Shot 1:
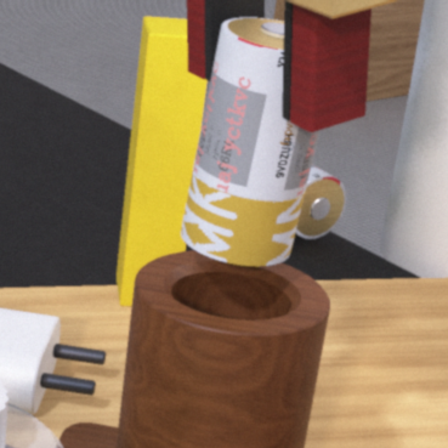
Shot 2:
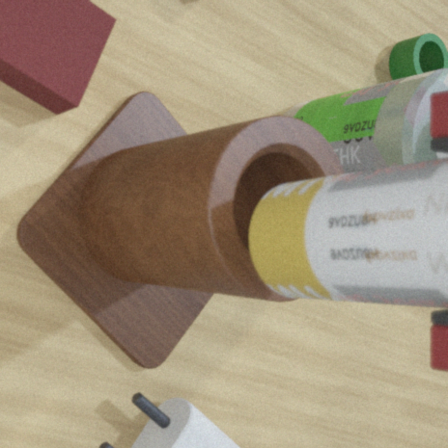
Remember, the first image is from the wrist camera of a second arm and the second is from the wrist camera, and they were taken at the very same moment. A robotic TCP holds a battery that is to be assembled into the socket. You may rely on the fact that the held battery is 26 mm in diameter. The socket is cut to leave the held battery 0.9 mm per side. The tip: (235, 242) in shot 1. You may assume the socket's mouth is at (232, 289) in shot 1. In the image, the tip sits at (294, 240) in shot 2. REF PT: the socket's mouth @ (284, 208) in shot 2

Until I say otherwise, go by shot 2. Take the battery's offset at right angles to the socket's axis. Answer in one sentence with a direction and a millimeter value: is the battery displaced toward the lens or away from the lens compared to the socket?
It is displaced 5 mm toward the lens.

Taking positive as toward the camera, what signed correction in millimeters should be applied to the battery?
-5 mm
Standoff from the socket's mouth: 8 mm
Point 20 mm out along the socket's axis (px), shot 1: (244, 208)
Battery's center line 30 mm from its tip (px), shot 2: (417, 234)
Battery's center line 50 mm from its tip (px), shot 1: (280, 34)
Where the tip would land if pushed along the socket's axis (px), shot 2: (268, 239)
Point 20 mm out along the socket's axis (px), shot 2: (357, 205)

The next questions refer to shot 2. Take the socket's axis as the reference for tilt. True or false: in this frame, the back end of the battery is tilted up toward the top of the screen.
True

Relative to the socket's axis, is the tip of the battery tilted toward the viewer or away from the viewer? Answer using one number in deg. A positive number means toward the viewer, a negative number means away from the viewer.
-3
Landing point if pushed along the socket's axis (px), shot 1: (230, 273)

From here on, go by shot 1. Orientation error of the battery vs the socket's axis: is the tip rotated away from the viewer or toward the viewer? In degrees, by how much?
Away, 1°

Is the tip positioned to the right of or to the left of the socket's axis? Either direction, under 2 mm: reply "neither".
neither

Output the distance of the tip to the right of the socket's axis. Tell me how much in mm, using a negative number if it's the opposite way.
-1
